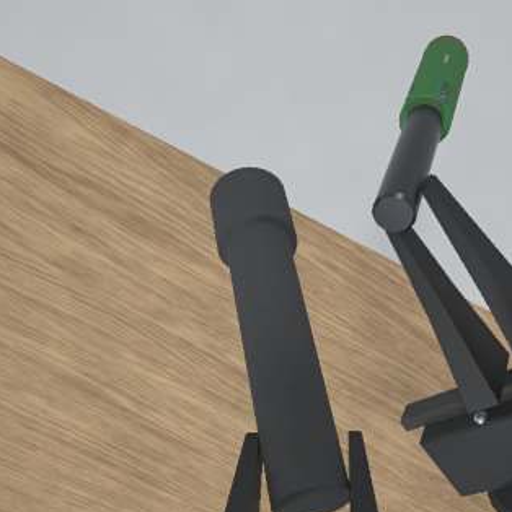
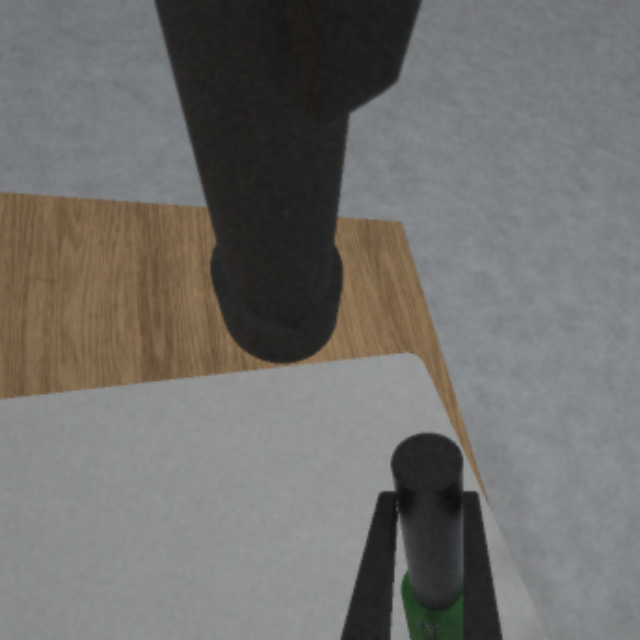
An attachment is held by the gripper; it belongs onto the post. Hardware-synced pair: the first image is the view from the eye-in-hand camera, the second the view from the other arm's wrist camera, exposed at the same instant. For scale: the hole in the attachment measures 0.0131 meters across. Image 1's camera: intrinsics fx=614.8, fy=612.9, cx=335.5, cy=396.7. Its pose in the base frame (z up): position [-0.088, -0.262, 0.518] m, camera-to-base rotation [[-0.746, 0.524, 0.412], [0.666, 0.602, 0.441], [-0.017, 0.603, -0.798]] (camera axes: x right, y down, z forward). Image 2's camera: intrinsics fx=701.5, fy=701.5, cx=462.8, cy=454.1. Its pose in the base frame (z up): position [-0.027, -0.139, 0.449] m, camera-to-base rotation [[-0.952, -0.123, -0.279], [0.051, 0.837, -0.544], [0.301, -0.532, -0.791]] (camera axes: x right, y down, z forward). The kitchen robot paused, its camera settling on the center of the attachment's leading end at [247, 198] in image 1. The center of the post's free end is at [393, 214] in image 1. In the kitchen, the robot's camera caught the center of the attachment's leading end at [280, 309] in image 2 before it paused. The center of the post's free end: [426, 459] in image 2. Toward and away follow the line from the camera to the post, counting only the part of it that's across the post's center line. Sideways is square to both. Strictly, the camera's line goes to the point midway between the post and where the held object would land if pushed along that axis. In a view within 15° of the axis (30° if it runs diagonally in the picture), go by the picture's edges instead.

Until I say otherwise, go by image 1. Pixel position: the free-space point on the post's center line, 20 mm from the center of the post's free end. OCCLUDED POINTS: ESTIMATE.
[379, 256]

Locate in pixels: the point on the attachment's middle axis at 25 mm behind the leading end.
[261, 263]

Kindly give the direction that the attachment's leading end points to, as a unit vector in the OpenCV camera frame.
[-0.21, -0.83, 0.51]

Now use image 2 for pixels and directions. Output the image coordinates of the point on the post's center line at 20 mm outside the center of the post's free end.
[421, 388]

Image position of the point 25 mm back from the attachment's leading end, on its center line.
[277, 255]

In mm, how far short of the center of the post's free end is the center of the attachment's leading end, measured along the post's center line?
7.5 mm

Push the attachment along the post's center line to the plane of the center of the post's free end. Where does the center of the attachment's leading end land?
[289, 337]

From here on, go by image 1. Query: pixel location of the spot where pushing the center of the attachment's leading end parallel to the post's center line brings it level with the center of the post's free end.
[256, 184]

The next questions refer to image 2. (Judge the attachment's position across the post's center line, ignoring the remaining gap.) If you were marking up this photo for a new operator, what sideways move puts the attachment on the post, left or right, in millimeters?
Right, 20.3 mm

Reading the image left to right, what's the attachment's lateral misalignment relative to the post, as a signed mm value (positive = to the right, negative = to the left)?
-20.3 mm

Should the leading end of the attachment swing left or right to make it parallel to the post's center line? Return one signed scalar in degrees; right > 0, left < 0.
7

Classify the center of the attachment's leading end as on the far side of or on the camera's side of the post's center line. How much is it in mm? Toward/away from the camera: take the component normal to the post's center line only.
34.8 mm to the far side

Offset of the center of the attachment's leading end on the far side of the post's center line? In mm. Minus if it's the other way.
34.8

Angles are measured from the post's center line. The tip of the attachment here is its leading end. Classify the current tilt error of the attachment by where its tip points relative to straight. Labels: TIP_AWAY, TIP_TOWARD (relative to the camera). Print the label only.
TIP_AWAY

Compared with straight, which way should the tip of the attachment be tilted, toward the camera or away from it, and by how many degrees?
Toward the camera, 27°

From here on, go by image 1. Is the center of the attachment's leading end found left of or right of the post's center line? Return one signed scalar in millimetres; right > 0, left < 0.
-38.3

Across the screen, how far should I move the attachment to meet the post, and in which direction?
38.3 mm to the right
